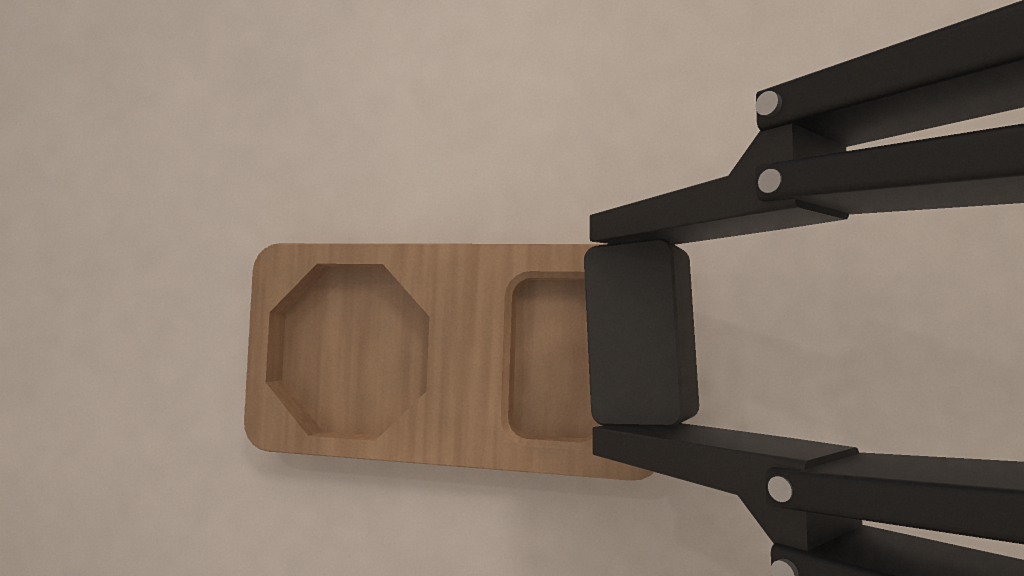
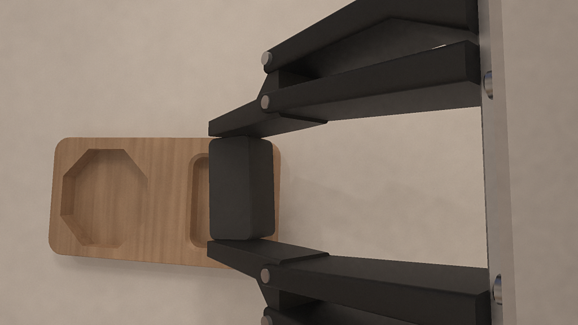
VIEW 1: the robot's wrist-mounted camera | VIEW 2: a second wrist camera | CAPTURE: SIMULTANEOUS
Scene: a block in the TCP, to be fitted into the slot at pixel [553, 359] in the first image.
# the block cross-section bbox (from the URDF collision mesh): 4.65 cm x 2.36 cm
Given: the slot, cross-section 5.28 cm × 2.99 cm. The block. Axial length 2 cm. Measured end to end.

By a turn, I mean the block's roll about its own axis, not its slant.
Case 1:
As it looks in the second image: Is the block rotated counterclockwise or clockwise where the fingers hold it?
Counterclockwise

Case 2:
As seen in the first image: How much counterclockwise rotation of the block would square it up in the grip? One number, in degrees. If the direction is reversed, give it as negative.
-2
